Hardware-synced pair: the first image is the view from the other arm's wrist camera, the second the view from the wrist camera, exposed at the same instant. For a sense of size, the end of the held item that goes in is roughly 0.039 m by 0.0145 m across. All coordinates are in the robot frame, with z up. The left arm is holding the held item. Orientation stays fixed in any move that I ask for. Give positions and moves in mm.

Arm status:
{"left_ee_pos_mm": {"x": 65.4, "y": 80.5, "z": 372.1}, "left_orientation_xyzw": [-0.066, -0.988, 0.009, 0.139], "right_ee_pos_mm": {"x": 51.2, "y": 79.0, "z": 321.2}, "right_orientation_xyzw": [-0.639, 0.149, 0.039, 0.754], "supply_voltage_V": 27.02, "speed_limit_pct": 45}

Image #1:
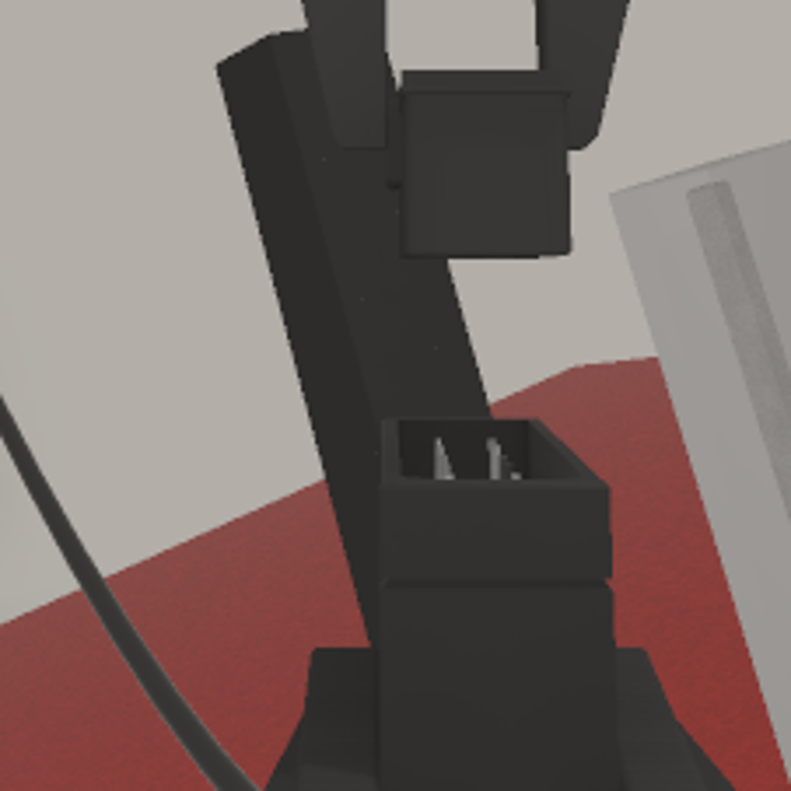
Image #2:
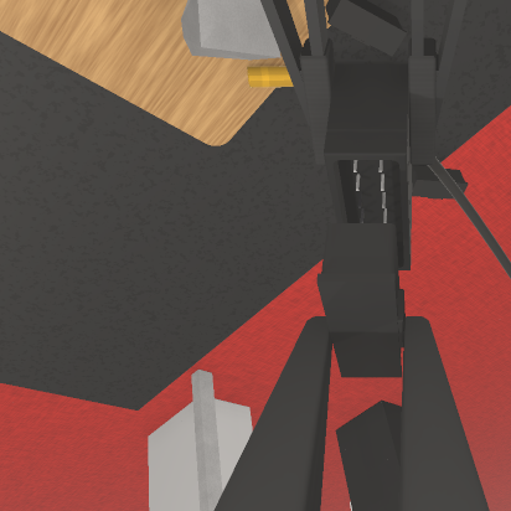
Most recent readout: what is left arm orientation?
[-0.066, -0.988, 0.009, 0.139]
